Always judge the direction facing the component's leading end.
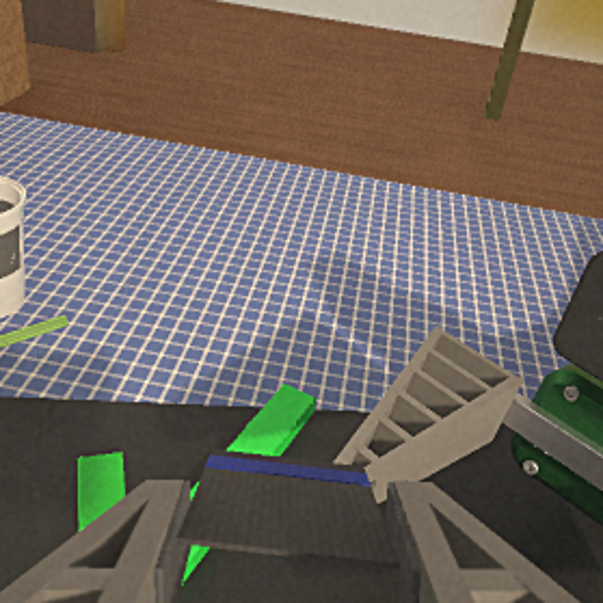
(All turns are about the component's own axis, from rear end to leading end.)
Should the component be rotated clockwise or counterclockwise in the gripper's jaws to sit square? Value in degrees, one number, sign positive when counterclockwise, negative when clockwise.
-6.6
